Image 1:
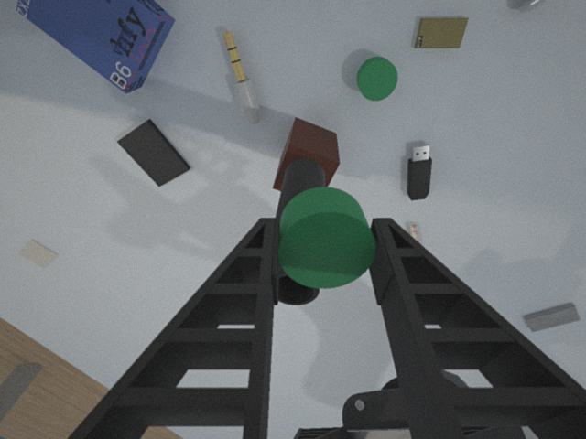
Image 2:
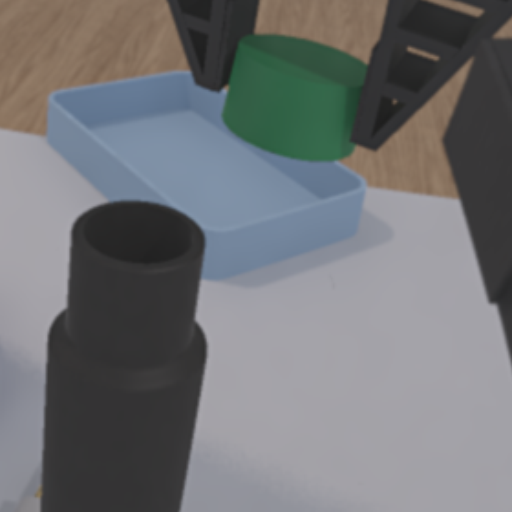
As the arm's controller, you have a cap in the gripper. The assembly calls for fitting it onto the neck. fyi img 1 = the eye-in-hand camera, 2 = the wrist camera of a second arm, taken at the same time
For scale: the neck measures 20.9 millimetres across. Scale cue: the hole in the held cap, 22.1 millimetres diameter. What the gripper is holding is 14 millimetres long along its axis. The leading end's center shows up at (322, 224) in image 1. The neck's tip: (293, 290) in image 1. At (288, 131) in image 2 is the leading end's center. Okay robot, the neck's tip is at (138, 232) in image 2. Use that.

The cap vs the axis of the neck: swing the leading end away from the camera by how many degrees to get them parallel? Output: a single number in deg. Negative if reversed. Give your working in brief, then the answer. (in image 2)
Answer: If it were straight, the cap would be seen about 65° from end-on
It's seen about 69° from end-on
Its back end leans 69 - 65 = 4° away from the camera, so its leading end points towards the camera
Final answer: 4
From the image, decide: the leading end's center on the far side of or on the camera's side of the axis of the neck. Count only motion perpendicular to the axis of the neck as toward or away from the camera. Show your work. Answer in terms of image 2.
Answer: Image 2: leading end at (288, 131), neck at (138, 232)
Image 1: leading end at (322, 224), neck at (293, 290)
Let g be the gap along the axis, d the offset away from image 2's camera, and s the offset to the right in image 2
s ≈ 22.4 mm
In image 2 it looks 20.5 mm out along the axis: 0.85 g + 0.53 d - 0.05 s = 20.5
In image 1 it looks -20.0 mm out along the axis: 0.78 g - 0.57 d - 0.27 s = -20.0
Solving: g = 5.5 mm, d = 32.0 mm
Final answer: Far side
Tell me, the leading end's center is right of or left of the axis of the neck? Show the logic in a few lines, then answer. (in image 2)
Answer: Leading end at (288, 131), neck at (138, 232)
Gap along the axis ≈ 5.5 mm
Pushed straight on, it lands at (284, 158)
Its miss has a component of 133.0 px right
Scale that way ≈ 5.94 px/mm
Offset = 133.0 / 5.94 = 22.4 mm
Final answer: Right
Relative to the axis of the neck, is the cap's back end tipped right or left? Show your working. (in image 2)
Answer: Leading end at (288, 131)
10 mm back along its center line: (302, 80)
If it were straight, that would be at (296, 80)
The difference has a component of 6.1 px right
At about 5.6 px/mm, that's 6.1 / 5.6 = 1.1 mm
Its back end leans asin(1.1 / 10) = 6° that way, so its leading end points left
Final answer: Right
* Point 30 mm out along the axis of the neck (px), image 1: (285, 365)
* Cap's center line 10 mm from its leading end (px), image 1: (325, 244)
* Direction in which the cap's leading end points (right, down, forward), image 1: [0.00, -0.53, 0.85]
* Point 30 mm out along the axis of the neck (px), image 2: (155, 50)
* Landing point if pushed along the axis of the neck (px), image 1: (322, 213)
